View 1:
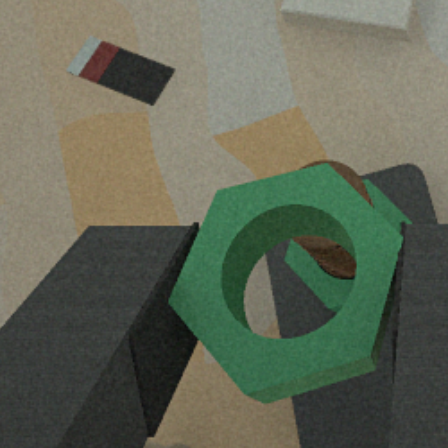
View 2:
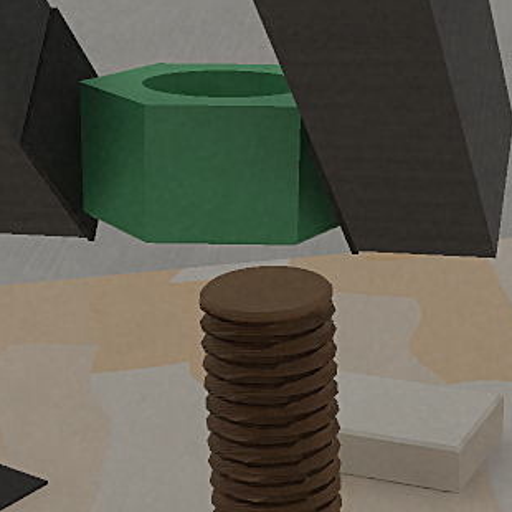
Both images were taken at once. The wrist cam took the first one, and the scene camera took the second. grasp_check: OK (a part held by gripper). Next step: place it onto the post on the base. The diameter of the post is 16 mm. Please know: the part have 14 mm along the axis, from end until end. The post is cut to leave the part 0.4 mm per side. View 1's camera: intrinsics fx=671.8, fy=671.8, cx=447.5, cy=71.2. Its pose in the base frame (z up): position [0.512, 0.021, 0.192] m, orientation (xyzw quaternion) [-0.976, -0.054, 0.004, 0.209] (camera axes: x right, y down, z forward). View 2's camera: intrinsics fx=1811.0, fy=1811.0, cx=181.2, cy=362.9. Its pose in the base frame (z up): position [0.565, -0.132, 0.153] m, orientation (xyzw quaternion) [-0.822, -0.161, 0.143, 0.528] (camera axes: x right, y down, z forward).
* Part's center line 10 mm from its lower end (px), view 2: (224, 118)
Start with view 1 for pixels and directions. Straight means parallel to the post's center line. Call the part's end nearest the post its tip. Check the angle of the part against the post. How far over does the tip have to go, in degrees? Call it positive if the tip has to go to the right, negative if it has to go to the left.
+2°
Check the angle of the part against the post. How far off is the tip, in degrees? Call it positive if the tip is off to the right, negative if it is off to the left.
-2°
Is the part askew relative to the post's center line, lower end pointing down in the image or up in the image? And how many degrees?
7° down
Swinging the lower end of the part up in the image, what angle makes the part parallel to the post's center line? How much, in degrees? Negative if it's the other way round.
7
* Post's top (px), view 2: (265, 288)
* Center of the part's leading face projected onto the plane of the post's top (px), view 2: (230, 345)
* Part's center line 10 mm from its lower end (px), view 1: (293, 275)
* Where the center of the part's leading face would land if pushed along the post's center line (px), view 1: (320, 302)
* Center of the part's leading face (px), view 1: (303, 292)
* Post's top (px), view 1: (322, 202)
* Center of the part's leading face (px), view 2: (222, 214)
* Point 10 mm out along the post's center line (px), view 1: (313, 187)
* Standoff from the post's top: 15 mm
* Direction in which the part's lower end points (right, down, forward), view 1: [-0.05, 0.51, 0.86]
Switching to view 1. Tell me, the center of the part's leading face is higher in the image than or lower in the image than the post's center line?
Lower
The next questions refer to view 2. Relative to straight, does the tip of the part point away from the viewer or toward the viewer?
toward
